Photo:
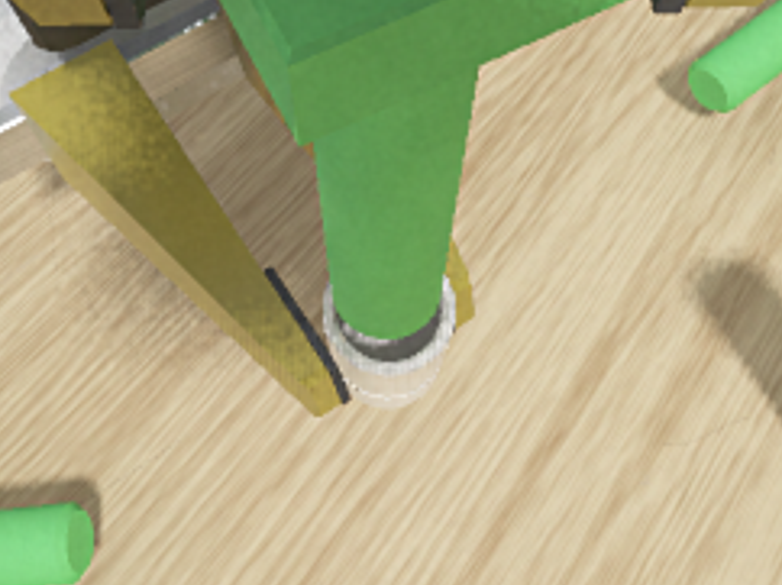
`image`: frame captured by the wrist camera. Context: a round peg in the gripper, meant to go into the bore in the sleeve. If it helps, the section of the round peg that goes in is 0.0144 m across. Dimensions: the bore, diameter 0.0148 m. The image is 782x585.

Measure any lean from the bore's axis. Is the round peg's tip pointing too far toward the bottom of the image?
Yes
